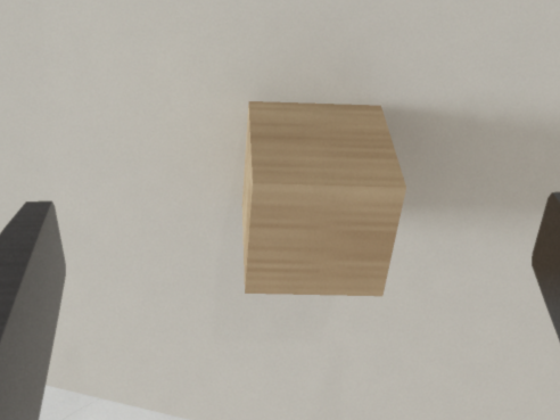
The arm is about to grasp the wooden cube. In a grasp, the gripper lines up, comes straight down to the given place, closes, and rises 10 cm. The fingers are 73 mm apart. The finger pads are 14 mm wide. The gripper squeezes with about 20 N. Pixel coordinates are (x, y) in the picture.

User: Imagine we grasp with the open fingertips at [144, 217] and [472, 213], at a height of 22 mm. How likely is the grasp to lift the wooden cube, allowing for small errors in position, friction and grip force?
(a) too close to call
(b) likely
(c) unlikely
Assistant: b
